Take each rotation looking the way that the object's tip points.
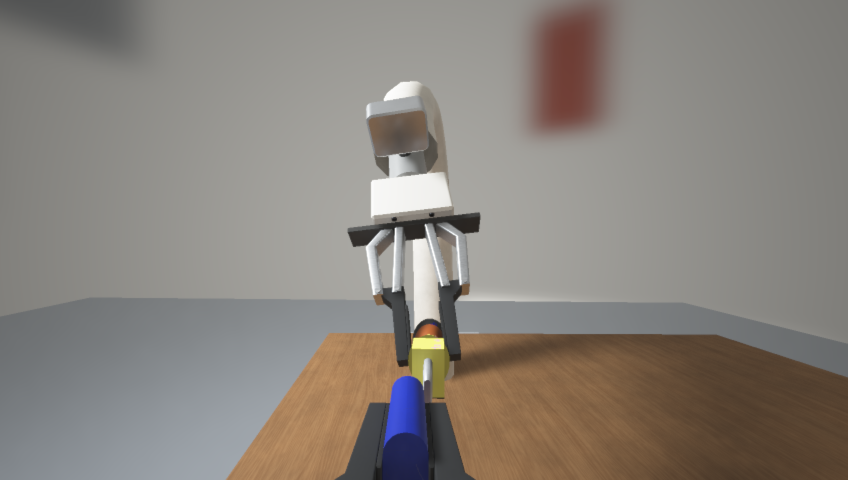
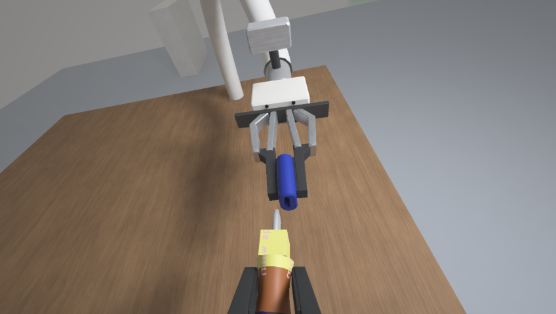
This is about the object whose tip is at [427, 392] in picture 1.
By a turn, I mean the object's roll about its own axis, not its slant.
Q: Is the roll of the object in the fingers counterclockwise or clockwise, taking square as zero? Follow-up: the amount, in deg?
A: 6° counterclockwise
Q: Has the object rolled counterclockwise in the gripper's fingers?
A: Yes
